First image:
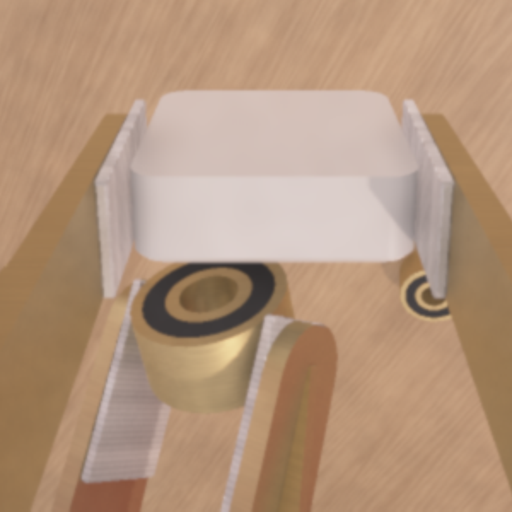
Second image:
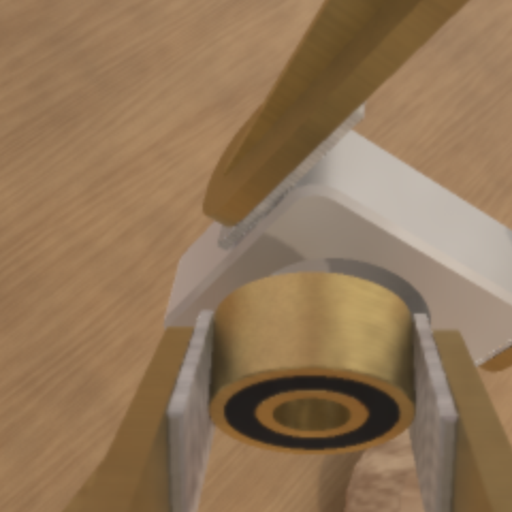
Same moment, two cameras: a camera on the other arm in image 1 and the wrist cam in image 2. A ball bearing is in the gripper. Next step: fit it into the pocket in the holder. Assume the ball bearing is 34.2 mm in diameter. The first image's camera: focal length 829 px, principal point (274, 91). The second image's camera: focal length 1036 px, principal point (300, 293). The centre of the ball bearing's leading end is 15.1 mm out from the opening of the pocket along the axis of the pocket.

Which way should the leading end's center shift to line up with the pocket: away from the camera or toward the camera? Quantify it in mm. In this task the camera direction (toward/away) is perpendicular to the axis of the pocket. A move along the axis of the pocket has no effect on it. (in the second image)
away, 16.0 mm

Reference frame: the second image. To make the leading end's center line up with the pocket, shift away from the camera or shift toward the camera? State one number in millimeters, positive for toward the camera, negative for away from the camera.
-16.0

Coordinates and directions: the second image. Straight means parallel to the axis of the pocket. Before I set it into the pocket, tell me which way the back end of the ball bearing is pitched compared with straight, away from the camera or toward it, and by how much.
Away from the camera by 9°

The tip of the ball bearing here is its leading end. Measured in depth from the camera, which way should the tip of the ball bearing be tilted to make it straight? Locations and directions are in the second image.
Away from the camera

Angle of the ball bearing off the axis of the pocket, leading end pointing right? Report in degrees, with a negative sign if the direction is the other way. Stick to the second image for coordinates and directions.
-6

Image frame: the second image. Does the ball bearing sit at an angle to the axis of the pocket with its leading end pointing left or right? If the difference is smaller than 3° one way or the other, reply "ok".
left
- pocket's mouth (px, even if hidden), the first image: (267, 207)
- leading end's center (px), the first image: (208, 293)
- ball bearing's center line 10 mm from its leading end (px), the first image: (217, 331)
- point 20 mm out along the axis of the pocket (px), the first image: (267, 287)
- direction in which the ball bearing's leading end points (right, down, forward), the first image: [-0.17, -0.92, -0.36]
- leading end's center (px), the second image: (312, 325)
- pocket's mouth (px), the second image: (340, 320)
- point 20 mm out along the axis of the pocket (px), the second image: (330, 404)
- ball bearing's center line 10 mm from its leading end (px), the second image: (312, 376)
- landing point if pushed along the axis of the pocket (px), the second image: (321, 261)
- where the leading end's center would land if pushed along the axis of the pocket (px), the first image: (207, 229)

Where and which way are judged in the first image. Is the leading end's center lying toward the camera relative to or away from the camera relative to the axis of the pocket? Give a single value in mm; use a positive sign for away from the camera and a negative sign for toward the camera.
-10.6
